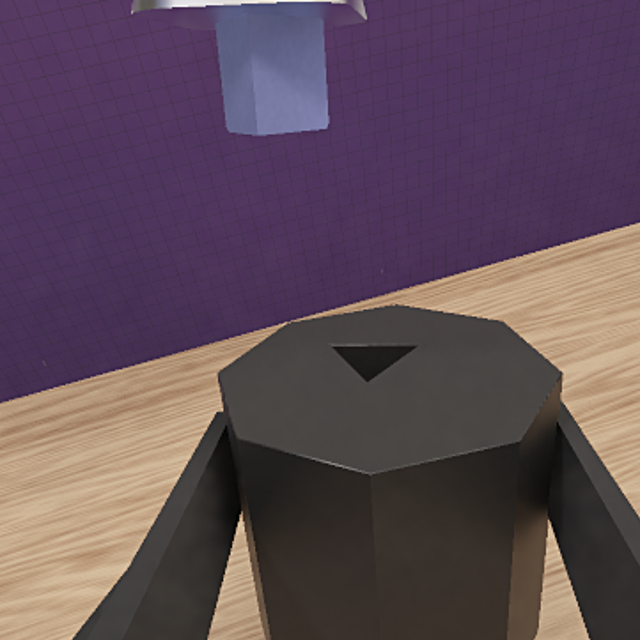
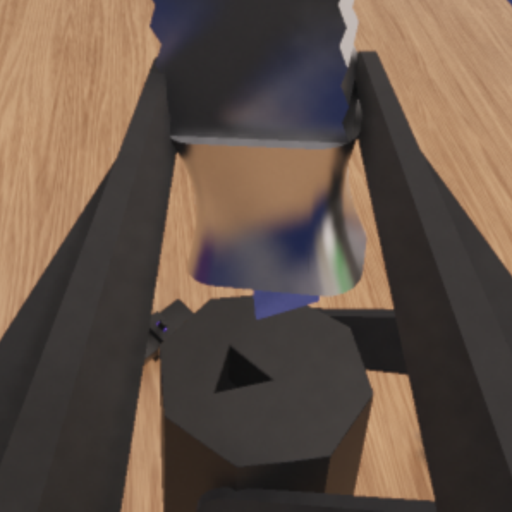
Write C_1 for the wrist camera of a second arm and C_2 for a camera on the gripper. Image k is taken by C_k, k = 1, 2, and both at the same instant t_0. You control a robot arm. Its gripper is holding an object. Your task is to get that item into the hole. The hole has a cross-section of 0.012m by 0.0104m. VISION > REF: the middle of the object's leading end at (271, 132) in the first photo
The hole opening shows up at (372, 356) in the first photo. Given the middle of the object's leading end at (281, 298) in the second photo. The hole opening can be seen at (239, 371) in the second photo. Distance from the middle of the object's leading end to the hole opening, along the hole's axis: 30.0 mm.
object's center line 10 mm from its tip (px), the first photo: (262, 22)
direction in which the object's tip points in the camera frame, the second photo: [0.08, 0.88, 0.46]
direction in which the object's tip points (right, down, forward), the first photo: [0.04, 0.91, 0.41]
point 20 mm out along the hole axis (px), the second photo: (243, 297)
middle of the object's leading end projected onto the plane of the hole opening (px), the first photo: (300, 385)
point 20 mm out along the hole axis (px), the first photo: (364, 204)

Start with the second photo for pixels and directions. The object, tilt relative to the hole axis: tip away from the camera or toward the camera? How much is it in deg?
toward, 1°

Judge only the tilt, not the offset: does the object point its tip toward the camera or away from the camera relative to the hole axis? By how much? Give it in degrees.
toward, 1°

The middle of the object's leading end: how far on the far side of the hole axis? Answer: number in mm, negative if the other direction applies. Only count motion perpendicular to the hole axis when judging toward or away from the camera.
-9
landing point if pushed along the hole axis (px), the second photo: (270, 416)
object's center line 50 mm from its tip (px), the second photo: (258, 19)

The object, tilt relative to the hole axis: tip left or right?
right

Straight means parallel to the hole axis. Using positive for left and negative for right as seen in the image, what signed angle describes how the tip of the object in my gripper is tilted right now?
-8°
